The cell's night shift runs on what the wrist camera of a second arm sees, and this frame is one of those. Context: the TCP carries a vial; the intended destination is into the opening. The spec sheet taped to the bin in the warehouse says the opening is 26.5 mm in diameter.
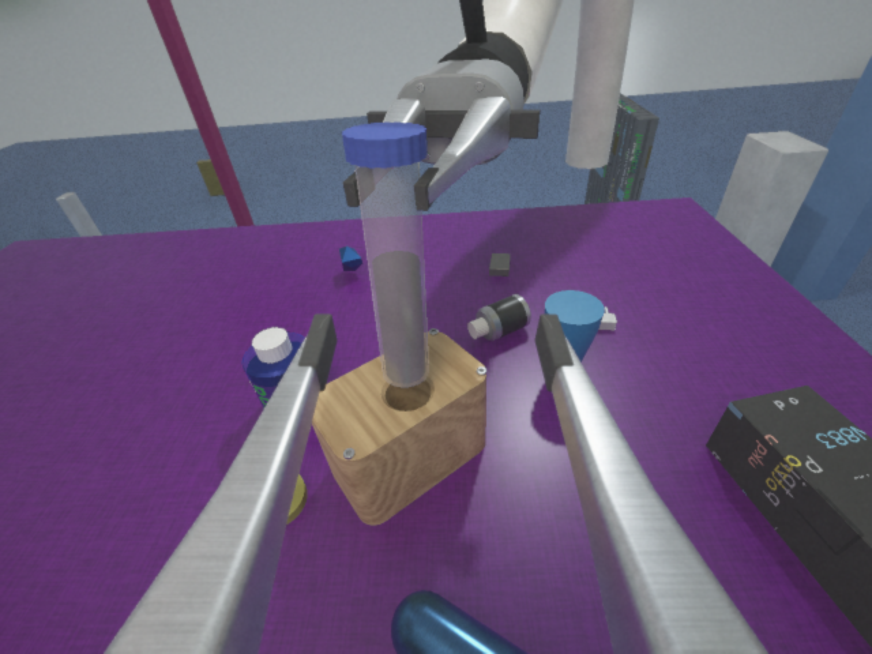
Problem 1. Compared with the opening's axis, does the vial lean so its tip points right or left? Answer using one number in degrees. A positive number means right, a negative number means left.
-3
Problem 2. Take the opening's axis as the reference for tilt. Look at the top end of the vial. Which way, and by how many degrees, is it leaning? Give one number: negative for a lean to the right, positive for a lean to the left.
-3°
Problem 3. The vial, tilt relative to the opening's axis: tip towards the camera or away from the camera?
towards
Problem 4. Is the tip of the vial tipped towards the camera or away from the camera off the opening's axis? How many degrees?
3° towards
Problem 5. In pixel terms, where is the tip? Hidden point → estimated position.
[406, 372]
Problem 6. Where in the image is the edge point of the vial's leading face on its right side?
[426, 369]
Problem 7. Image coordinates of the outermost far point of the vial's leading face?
[403, 359]
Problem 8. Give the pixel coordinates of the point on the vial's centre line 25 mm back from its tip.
[402, 336]
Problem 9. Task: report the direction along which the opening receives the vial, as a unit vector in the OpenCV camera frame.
[0.07, 0.77, 0.64]
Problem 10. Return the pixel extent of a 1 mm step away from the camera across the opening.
1.3
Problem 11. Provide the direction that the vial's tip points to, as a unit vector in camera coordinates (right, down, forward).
[0.03, 0.81, 0.59]
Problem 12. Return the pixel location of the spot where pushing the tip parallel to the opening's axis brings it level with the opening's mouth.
[408, 389]
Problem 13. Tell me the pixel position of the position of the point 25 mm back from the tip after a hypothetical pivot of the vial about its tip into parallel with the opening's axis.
[400, 338]
